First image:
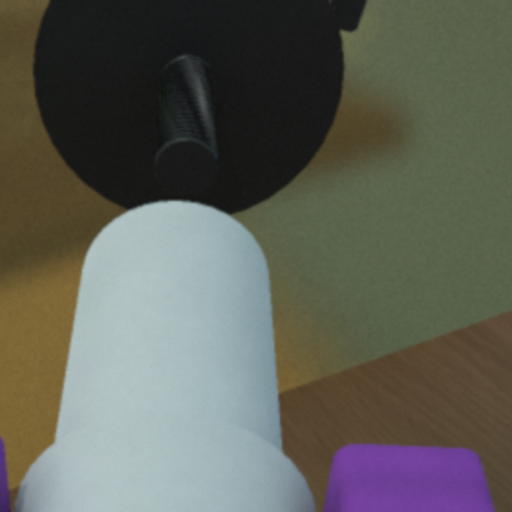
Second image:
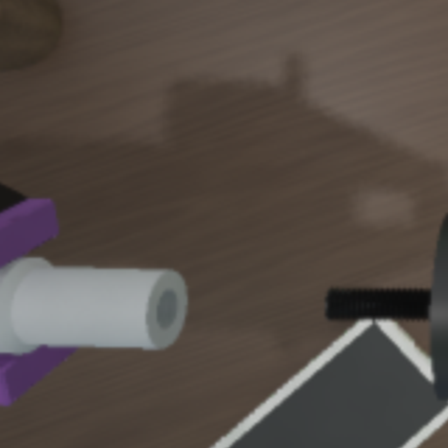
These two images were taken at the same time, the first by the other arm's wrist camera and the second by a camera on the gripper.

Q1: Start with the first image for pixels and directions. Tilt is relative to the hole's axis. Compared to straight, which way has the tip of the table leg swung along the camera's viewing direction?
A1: Toward the camera

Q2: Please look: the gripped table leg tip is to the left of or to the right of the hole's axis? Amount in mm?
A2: 0.5 mm right

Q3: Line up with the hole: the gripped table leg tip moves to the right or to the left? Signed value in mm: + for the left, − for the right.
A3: 0.5

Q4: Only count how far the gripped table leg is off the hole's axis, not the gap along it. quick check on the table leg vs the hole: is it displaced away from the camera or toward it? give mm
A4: away from the camera, 4.6 mm
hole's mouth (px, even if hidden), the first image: (175, 284)
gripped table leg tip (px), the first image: (185, 169)
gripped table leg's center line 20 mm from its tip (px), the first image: (187, 82)
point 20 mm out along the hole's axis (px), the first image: (180, 149)
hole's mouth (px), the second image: (167, 309)
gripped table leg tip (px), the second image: (329, 303)
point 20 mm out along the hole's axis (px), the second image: (288, 312)
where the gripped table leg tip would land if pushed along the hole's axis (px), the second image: (181, 299)
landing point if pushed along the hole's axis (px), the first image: (180, 338)

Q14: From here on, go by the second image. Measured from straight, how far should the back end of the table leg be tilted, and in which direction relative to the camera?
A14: 2°, toward the camera

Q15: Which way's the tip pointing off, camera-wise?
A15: Toward the camera.
